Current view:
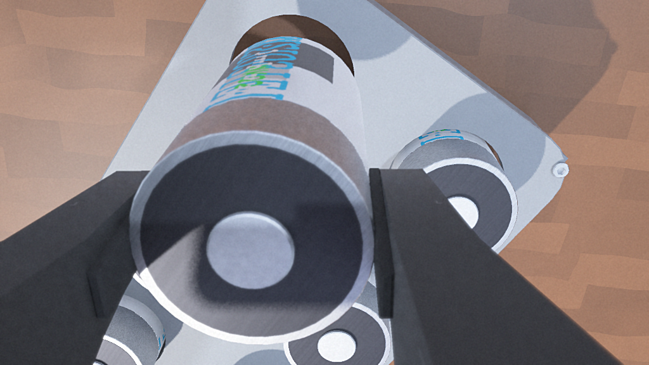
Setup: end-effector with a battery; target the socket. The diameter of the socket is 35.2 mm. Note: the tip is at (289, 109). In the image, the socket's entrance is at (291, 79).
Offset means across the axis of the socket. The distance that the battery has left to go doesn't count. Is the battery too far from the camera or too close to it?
Too close to the camera, by 1.8 mm.
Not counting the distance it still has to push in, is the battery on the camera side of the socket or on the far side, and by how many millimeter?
On the camera side, 1.8 mm.
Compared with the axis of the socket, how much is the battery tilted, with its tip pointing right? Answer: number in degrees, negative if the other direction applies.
-0.1
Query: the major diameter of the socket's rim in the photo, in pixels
127
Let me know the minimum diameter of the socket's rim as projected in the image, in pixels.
122
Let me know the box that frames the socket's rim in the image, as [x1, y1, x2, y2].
[228, 14, 354, 138]
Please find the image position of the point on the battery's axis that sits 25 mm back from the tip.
(278, 149)
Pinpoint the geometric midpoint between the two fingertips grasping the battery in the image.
(270, 186)
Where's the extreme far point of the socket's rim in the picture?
(274, 135)
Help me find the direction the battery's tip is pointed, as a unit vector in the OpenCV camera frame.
[0.03, -0.42, 0.91]
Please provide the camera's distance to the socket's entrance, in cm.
16.4 cm
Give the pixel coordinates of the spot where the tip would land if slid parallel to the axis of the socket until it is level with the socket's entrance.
(298, 75)
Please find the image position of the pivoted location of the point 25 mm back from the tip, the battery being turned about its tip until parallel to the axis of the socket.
(278, 149)
